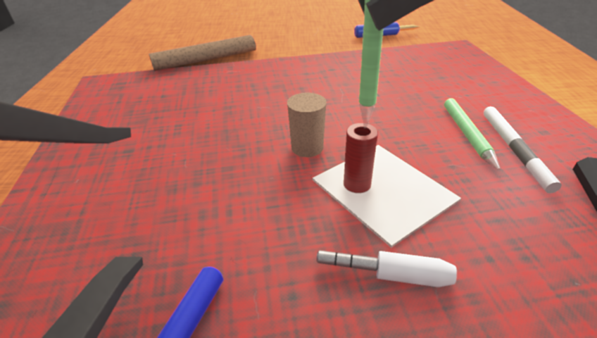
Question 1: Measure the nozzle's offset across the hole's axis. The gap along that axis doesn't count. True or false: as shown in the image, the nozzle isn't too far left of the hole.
True
